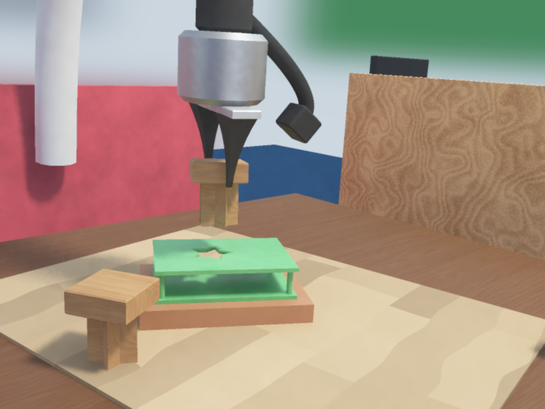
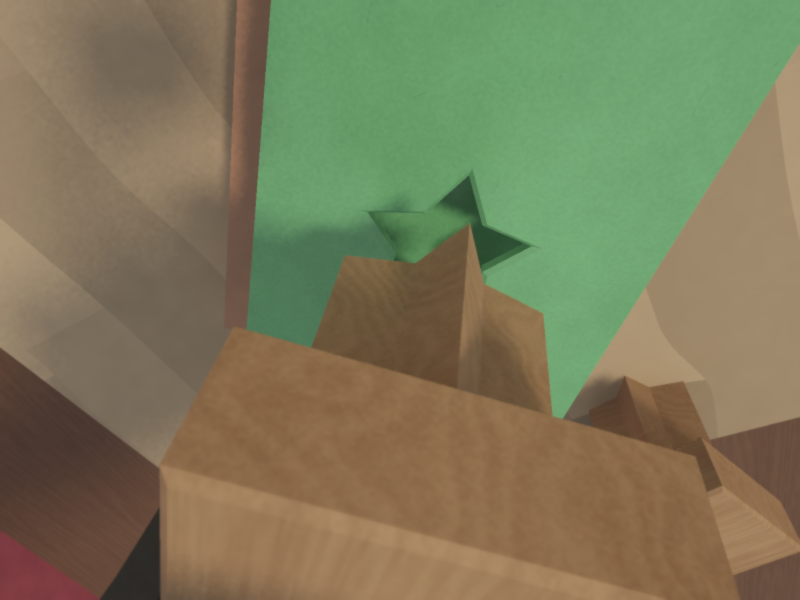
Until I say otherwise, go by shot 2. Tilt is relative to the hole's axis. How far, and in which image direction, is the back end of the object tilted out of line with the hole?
5.6° to the left
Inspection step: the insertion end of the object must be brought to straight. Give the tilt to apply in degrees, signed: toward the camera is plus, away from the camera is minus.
1.7°
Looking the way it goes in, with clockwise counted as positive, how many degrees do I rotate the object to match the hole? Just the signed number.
-2.0
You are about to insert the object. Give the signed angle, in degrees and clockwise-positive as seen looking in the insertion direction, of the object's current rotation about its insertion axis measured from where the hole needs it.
+2.0°
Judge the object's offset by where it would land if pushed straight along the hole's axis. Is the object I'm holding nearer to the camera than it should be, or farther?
It's nearer than it should be.
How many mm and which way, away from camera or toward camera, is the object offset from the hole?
5.7 mm toward the camera.
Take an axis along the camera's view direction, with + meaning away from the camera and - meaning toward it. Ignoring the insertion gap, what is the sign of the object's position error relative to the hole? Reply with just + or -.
-
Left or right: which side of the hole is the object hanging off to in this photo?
left
